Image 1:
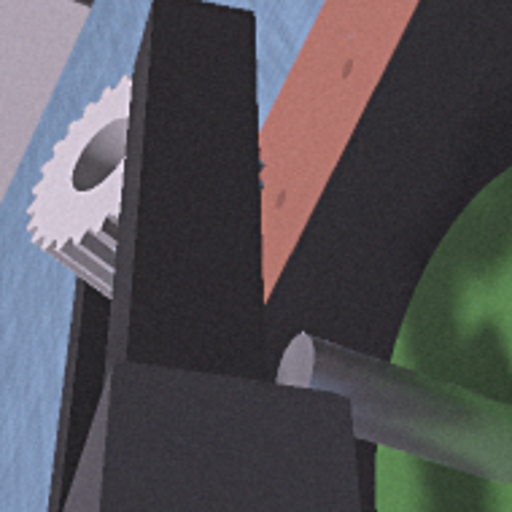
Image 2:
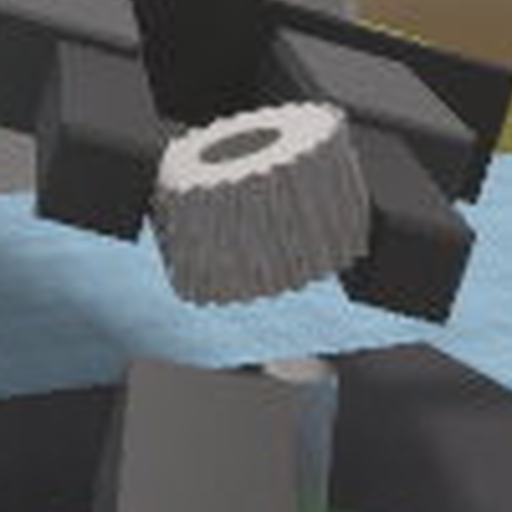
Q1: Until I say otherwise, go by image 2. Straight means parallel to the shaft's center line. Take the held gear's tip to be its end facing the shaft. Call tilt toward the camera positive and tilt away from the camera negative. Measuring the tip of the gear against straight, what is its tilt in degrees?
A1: -5.2°

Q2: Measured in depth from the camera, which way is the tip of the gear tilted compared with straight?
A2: Away from the camera

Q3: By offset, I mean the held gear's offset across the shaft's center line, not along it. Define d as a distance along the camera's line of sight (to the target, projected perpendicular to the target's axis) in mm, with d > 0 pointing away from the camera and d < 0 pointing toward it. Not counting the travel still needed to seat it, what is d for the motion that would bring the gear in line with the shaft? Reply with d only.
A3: 11.8

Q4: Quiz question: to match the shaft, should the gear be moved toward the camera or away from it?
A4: Away from it

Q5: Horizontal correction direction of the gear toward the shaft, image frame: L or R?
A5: R

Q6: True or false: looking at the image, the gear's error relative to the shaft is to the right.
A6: False

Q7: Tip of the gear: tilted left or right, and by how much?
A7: Right by 20.3°

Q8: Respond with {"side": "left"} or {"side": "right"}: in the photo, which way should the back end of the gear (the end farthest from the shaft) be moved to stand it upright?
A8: {"side": "right"}

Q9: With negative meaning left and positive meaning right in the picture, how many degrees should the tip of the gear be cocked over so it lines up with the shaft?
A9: -20.3°
